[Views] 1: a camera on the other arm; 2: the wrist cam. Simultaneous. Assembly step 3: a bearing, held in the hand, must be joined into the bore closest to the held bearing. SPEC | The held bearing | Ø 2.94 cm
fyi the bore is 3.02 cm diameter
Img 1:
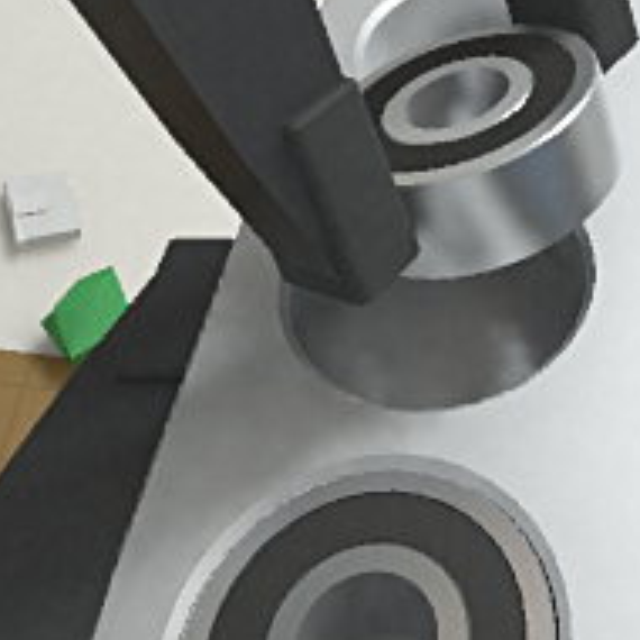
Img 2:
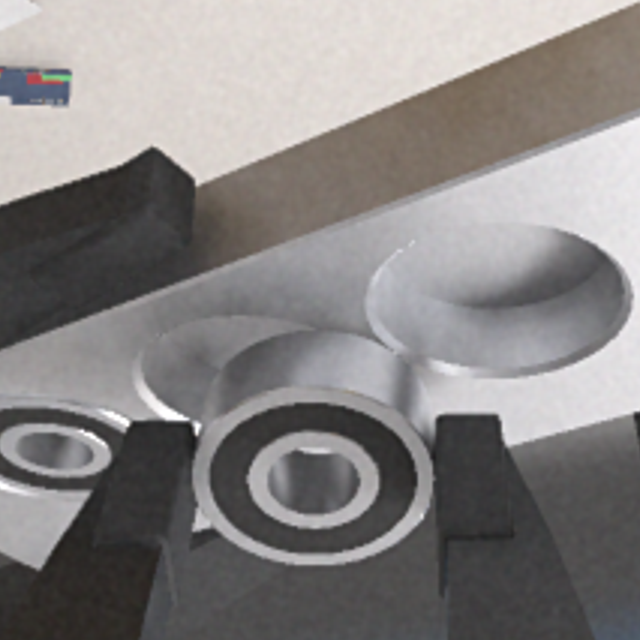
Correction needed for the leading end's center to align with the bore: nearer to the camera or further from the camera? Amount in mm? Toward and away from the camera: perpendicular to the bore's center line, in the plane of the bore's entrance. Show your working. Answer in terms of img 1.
Img 1: leading end at (486, 182), bore at (438, 272)
Img 2: leading end at (318, 421), bore at (256, 386)
Let g be the gap along the axis, d the offset away from img 1's camera, and s the offset to the right in img 1
s ≈ 5.7 mm
In img 1 it looks 8.2 mm out along the axis: 0.64 g + 0.77 d - 0.03 s = 8.2
In img 2 it looks 3.6 mm out along the axis: 0.86 g - 0.41 d + 0.31 s = 3.6
Solving: g = 5.2 mm, d = 6.5 mm
Final answer: 6.5 mm nearer
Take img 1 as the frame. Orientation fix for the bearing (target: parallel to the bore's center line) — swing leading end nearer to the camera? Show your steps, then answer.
If it were straight, the bearing would be seen about 43° from end-on
It's seen about 58° from end-on
Its rear end leans 58 - 43 = 15° further from the camera, so its leading end points nearer to the camera
Final answer: no
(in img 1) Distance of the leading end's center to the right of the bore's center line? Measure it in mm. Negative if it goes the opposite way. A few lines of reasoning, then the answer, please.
Leading end at (486, 182), bore at (438, 272)
Gap along the axis ≈ 5.3 mm
Pushed straight in, it lands at (488, 216)
Its miss has a component of 55.6 px to the right
Scale that way ≈ 9.69 px/mm
Offset = 55.6 / 9.69 = 5.7 mm
Final answer: 5.7
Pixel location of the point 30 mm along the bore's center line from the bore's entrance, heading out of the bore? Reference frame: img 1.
(411, 47)
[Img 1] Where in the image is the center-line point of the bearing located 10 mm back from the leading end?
(458, 102)
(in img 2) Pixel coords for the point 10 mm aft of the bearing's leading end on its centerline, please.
(314, 478)
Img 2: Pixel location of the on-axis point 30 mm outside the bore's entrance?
(225, 616)
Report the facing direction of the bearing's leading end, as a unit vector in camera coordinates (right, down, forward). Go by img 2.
[-0.04, -0.49, 0.87]
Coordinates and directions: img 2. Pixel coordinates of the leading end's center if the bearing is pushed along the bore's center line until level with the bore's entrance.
(322, 385)
